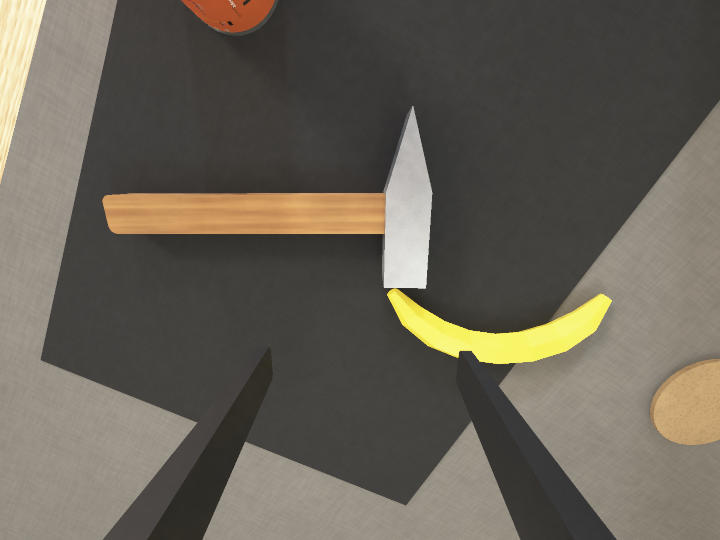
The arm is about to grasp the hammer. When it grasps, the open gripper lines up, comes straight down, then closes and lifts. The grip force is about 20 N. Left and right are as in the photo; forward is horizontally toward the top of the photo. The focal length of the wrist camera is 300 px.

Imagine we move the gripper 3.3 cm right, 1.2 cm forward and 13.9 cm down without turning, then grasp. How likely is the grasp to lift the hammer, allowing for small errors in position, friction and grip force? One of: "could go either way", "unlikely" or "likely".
likely

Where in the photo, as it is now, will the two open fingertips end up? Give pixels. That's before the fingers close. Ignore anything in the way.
(362, 249) and (449, 250)

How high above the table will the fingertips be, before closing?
0.5 cm

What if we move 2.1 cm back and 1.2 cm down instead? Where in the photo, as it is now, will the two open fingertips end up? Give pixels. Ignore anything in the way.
(283, 386) and (445, 389)

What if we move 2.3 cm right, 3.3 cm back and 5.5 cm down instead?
(344, 355) and (464, 357)
